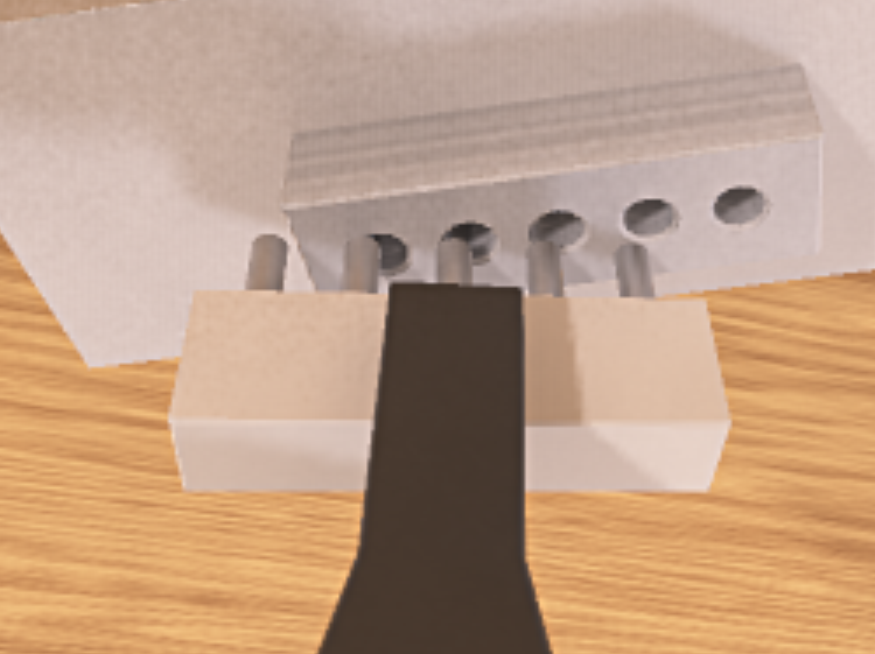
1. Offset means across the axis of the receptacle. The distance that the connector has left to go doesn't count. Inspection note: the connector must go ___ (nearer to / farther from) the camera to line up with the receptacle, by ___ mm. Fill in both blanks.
Nearer to, 1.5 mm
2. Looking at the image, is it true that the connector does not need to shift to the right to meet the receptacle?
No
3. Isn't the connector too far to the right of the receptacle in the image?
No
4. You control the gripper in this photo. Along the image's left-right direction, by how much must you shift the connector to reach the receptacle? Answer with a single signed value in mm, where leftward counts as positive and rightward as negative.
-9.4 mm
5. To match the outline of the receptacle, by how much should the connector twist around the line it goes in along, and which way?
Anticlockwise, 13°.
